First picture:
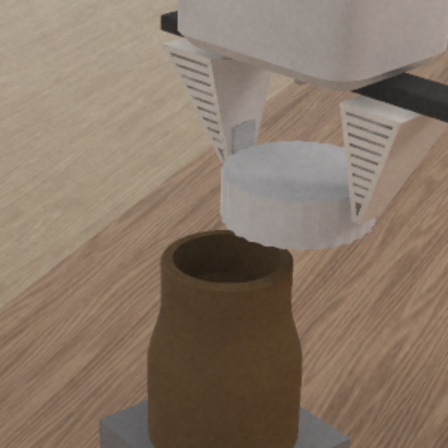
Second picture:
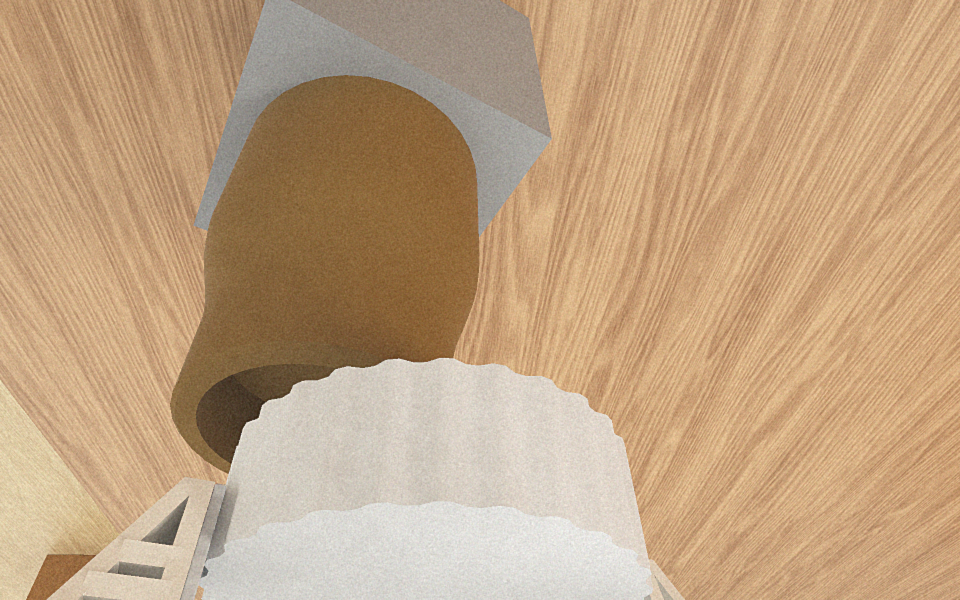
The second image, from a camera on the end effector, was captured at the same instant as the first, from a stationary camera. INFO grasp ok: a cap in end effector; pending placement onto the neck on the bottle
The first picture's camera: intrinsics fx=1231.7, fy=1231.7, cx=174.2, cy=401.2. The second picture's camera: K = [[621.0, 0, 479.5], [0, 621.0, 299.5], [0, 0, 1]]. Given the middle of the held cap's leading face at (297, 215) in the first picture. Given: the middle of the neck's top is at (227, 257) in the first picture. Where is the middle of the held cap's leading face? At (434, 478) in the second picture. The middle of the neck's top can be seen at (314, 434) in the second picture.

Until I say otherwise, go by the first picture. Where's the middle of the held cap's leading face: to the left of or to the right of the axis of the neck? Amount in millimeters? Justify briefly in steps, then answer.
Leading end at (297, 215), neck at (227, 257)
Gap along the axis ≈ 15.8 mm
Pushed straight on, it lands at (295, 254)
Its miss has a component of 68.2 px to the right
Scale that way ≈ 2.69 px/mm
Offset = 68.2 / 2.69 = 25.4 mm
=> 25.4 mm right

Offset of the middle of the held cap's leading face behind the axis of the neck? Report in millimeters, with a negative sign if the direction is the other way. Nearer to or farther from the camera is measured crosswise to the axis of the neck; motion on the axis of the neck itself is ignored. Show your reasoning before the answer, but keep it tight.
The first picture: leading end at (297, 215), neck at (227, 257)
The second picture: leading end at (434, 478), neck at (314, 434)
Let g be the gap along the axis, d the offset away from the first picture's camera, and s the offset to the right in the first picture
s ≈ 25.4 mm
In the first picture it looks 15.8 mm out along the axis: 0.89 g + 0.45 d - 0.01 s = 15.8
In the second picture it looks 4.0 mm out along the axis: 0.85 g - 0.43 d - 0.3 s = 4.0
Solving: g = 15.9 mm, d = 4.3 mm
=> +4.3
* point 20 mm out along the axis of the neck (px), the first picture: (228, 208)
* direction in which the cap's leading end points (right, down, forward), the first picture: [0.00, 0.84, 0.55]
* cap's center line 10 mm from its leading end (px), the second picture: (432, 544)
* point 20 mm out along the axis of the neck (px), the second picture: (293, 544)
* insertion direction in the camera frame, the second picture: [-0.02, -0.71, 0.70]
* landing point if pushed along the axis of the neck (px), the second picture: (437, 392)
